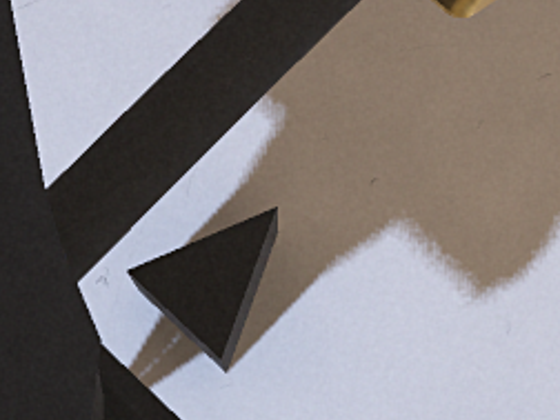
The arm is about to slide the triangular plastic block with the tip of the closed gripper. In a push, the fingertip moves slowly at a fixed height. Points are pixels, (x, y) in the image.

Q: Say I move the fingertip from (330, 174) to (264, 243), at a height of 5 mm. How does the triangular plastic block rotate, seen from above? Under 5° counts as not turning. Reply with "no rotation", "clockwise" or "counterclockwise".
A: no rotation
